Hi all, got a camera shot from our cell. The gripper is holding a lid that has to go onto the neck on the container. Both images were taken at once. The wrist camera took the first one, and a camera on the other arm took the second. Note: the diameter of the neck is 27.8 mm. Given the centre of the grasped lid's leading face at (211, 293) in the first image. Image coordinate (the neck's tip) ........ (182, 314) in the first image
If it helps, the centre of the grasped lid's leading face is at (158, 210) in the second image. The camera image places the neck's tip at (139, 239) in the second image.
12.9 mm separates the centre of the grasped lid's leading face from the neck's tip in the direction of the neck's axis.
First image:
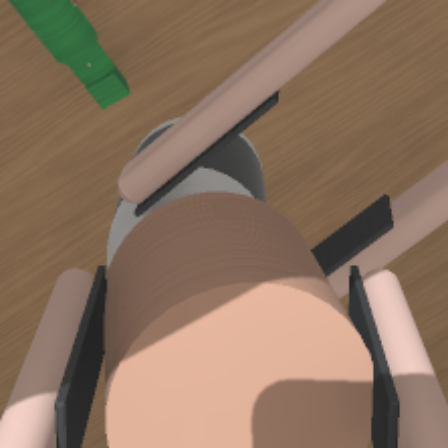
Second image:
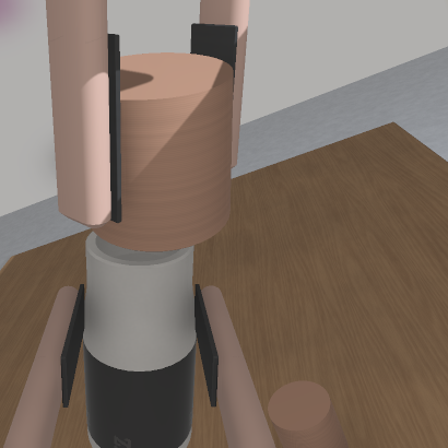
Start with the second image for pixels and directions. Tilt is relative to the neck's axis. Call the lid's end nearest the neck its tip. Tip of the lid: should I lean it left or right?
Left.
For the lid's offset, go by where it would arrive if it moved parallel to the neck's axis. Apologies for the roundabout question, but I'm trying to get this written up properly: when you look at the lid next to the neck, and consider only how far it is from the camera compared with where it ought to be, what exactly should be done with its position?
Move it farther from the camera
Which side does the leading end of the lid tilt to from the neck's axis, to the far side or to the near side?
Far side
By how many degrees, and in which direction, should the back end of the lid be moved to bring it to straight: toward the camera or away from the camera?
7°, away from the camera
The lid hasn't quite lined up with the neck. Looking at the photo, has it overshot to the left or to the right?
It has overshot to the right.
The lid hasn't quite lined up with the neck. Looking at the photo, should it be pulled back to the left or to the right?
It should be pulled back to the left.
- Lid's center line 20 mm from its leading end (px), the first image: (230, 361)
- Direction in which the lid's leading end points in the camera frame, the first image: [-0.16, -0.19, 0.97]
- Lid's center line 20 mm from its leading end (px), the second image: (153, 128)
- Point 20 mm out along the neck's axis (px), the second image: (139, 165)
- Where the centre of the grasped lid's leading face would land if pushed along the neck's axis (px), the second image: (157, 260)
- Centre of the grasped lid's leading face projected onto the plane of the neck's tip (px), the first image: (213, 256)
